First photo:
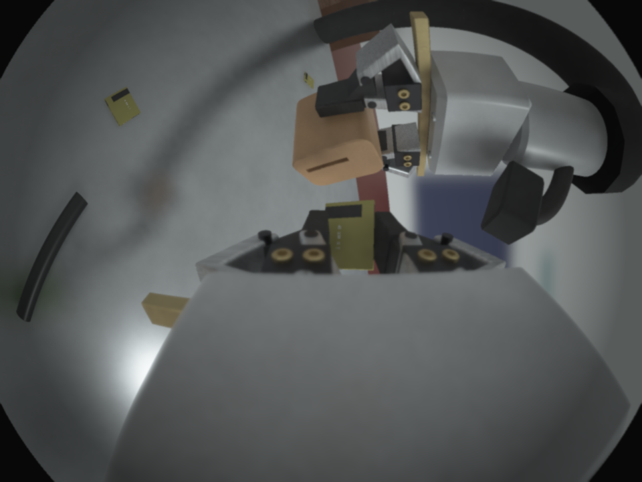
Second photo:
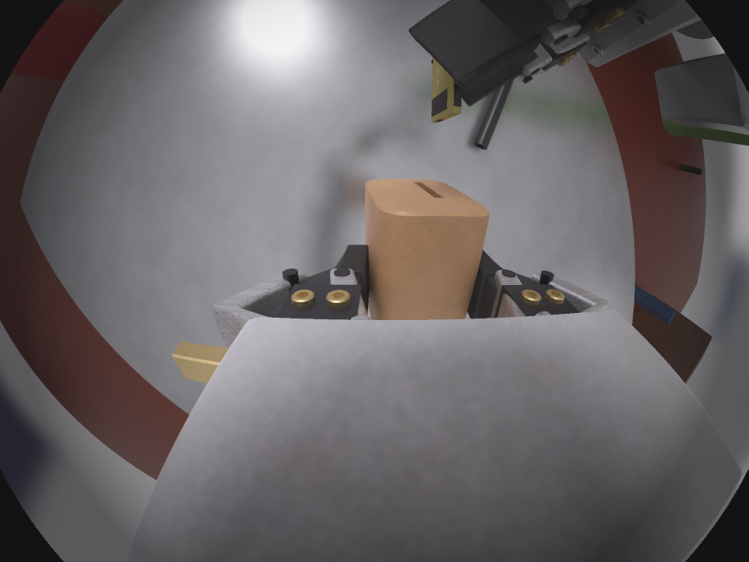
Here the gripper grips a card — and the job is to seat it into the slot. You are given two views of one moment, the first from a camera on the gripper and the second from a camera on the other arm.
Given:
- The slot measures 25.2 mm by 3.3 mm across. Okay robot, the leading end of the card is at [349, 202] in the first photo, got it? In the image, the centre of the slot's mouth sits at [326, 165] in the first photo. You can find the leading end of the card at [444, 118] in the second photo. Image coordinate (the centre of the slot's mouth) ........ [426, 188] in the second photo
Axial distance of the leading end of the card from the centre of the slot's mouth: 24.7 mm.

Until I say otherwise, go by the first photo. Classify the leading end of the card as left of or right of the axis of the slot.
Right

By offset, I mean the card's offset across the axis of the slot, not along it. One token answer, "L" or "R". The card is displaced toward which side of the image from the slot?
R

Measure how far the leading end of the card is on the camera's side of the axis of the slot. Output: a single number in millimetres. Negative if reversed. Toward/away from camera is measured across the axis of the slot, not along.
5

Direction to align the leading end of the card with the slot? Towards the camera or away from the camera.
Away

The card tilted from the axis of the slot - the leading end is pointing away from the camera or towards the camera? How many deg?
Towards, 1.2°

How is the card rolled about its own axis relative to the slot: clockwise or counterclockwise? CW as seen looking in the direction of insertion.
Clockwise

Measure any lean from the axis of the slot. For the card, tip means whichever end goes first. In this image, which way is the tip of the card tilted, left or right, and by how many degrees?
Right, 5.0 degrees

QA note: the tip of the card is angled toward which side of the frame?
Right

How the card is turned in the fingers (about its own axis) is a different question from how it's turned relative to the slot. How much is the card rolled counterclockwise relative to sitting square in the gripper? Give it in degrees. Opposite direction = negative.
23.1

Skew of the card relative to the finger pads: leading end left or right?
Right
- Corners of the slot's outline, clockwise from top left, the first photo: [305, 170], [346, 157], [348, 160], [308, 172]
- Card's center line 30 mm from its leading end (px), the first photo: [346, 264]
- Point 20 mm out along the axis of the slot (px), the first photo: [327, 198]
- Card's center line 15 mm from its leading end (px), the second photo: [444, 72]
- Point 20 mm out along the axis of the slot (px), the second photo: [430, 132]
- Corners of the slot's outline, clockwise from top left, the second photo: [412, 181], [420, 181], [444, 197], [434, 197]
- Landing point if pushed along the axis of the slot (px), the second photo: [438, 196]
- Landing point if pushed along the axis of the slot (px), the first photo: [346, 159]
